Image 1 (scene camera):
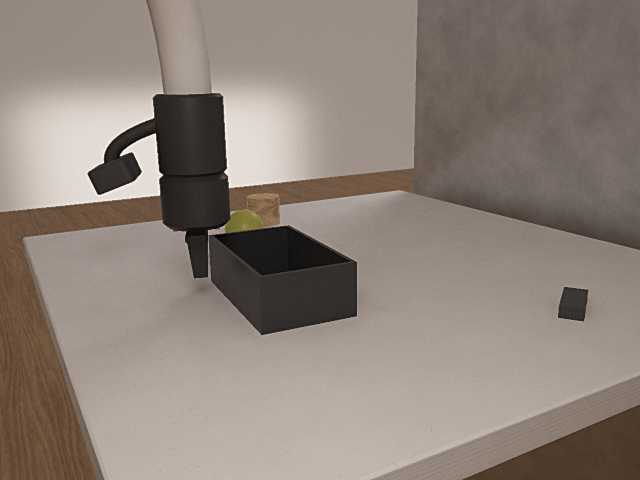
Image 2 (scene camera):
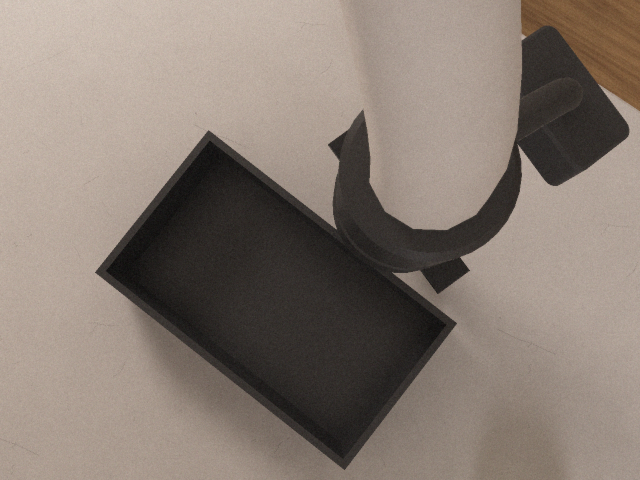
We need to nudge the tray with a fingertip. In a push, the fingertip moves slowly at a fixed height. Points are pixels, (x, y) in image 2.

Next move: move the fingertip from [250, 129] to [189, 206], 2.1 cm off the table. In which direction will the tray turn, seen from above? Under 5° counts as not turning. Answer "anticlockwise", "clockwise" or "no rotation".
anticlockwise
